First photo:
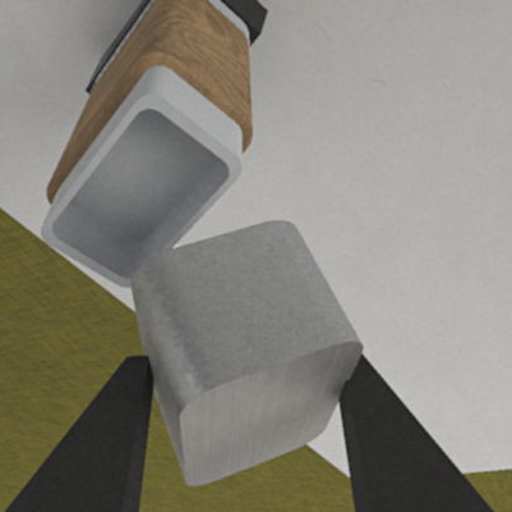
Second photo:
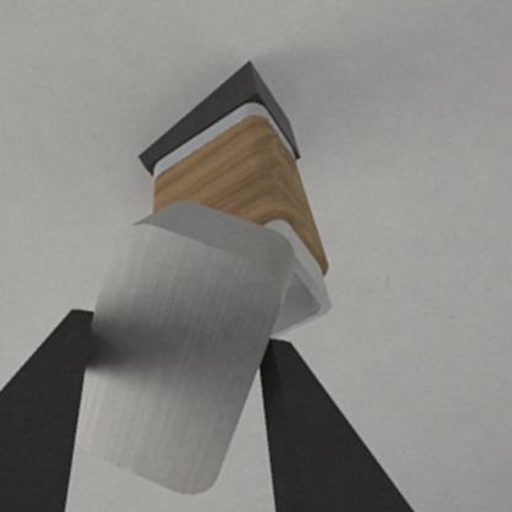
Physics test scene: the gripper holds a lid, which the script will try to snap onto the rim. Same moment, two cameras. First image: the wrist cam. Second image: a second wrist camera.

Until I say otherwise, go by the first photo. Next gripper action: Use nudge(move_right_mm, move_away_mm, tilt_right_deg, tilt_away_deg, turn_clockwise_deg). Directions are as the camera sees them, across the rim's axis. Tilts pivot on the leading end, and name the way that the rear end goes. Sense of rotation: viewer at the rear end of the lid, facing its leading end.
nudge(-15.9, -9.6, -25, -15, 41)

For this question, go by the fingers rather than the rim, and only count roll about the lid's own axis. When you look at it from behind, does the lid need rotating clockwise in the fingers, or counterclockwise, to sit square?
counterclockwise
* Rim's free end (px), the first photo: (137, 202)
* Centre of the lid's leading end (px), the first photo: (215, 311)
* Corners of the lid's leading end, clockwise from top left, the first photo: (125, 260), (302, 209), (274, 344), (150, 387)
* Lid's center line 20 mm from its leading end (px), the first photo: (260, 412)
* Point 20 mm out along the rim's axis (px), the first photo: (122, 269)
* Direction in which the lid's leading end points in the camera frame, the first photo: [-0.38, -0.80, 0.46]
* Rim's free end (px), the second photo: (242, 317)
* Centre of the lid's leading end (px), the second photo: (200, 319)
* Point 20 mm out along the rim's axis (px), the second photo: (252, 385)
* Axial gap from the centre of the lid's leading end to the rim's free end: 15.8 mm
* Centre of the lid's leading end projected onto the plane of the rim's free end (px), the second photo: (197, 267)
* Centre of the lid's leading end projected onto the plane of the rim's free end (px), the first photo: (217, 257)
